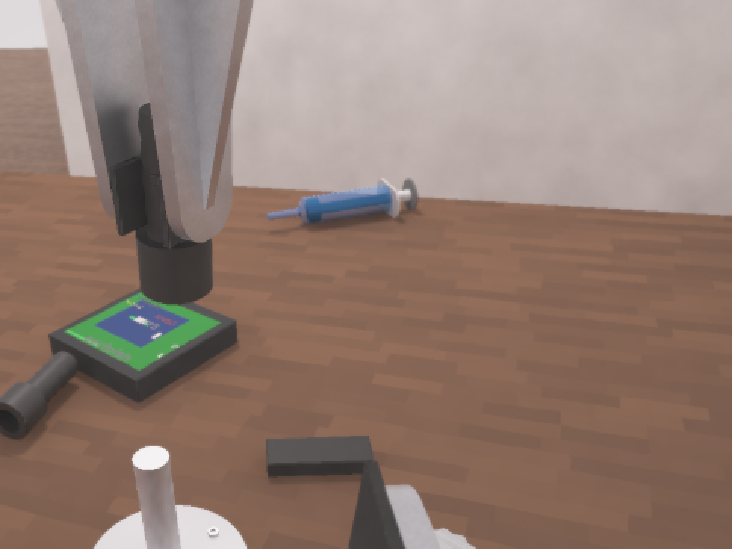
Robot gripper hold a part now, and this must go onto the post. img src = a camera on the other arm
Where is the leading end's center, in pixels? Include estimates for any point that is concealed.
(176, 286)

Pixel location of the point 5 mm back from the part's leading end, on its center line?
(175, 269)

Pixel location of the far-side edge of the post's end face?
(149, 446)

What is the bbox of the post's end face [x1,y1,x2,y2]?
[132, 446, 169, 469]

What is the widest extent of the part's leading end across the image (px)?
73

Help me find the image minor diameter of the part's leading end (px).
36

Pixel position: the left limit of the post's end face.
(132, 460)

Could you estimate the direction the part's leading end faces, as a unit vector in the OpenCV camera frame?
[0.04, 0.83, 0.55]

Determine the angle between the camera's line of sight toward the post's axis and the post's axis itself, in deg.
51.2

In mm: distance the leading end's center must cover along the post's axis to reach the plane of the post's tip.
59.8 mm

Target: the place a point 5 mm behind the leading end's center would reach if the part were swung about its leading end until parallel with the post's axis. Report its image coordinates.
(174, 269)

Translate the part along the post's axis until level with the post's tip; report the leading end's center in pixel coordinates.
(196, 462)

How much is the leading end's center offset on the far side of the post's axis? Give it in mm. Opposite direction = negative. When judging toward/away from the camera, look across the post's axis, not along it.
-5.2

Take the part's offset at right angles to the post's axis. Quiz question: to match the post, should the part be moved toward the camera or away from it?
Away from it

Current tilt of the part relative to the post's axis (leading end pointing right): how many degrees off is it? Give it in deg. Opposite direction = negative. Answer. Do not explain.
-2.3
